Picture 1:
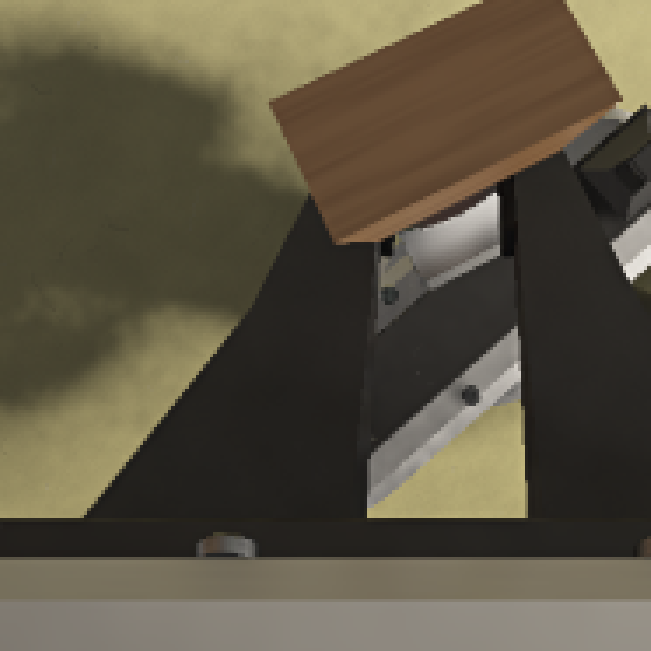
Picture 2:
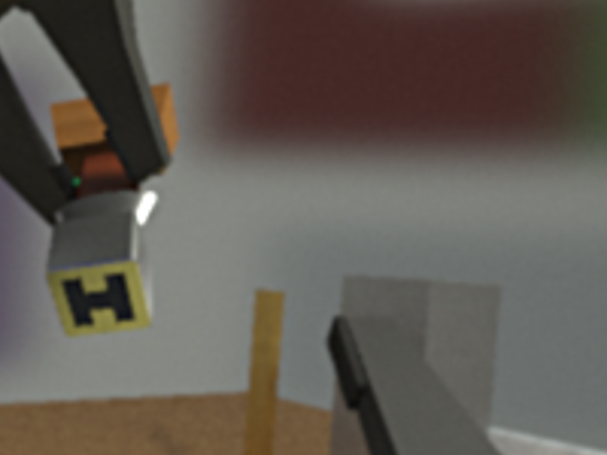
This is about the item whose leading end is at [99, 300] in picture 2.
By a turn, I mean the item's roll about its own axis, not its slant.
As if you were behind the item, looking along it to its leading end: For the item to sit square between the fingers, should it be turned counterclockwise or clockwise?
Clockwise

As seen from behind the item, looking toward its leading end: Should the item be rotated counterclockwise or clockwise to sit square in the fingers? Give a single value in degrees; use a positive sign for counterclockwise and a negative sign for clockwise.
-27
